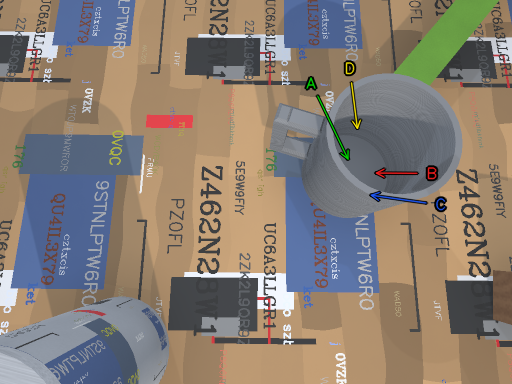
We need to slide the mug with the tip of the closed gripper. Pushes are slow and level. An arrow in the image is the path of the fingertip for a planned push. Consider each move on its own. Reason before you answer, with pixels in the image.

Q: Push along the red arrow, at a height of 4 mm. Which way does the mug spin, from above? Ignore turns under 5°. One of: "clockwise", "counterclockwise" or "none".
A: Center of mass: (352, 158)
Path: (417, 173) to (376, 173)
Looking along the push, its line passes 2 mm left of the center of mass.
That leaves almost no lever to turn it.
Answer: none

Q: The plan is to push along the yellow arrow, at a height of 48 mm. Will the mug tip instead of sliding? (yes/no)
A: Center of mass: (352, 158)
Path: (351, 82) to (357, 128)
The push is 48 mm up, and the edge of the base is 37 mm past the center of mass.
Tipping takes table friction over about 0.8, and most tables have less.
Answer: no
